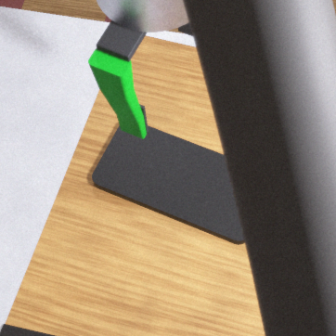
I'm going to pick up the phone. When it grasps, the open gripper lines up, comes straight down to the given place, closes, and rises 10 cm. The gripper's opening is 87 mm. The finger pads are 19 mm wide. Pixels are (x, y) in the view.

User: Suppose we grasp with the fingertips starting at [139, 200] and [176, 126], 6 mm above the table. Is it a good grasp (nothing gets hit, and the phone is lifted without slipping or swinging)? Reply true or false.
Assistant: false
